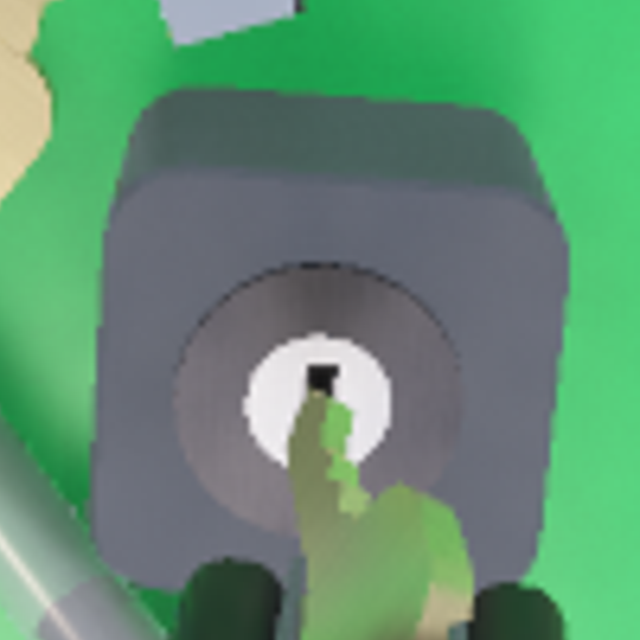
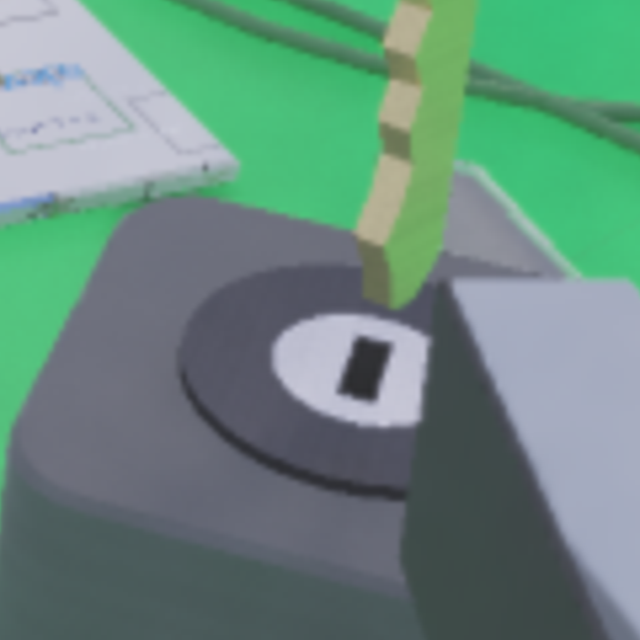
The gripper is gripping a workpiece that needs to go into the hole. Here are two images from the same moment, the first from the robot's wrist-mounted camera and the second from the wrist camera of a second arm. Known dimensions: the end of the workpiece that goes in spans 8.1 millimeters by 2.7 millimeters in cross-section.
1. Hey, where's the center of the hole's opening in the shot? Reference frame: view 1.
x=319, y=404
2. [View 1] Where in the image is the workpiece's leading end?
x=316, y=403
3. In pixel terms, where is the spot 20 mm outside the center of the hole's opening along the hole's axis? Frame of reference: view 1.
x=321, y=487
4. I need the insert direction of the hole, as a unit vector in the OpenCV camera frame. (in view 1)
[-0.04, -0.25, 0.97]
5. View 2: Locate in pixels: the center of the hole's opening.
x=365, y=369
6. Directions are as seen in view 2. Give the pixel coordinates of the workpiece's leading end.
x=388, y=298
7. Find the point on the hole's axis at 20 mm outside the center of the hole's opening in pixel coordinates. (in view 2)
x=418, y=144
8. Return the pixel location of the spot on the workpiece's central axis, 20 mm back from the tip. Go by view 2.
x=423, y=38
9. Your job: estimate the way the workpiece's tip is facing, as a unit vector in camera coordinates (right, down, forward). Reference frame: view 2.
[-0.01, 0.85, 0.53]
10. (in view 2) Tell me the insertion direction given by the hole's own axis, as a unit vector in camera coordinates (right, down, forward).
[-0.06, 0.77, 0.64]
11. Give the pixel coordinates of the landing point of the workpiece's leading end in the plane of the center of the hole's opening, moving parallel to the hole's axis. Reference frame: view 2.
x=364, y=397
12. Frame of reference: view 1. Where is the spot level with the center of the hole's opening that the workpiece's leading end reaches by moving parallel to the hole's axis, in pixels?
x=315, y=369
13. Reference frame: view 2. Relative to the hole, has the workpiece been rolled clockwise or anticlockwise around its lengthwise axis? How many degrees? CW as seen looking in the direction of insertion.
Clockwise, 27°
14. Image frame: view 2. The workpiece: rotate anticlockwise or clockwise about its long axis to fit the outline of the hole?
Anticlockwise
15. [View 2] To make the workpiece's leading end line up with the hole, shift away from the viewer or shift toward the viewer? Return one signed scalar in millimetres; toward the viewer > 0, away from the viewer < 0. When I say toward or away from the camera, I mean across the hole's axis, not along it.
-3.7
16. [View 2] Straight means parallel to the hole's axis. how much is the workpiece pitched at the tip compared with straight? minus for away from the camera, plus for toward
+6°
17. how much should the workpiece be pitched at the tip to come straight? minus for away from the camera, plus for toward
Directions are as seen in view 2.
-6°
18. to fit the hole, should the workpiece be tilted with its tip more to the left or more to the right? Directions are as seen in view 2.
left
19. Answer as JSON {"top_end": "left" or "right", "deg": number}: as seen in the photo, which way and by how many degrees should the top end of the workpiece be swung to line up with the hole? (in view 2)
{"top_end": "right", "deg": 5}
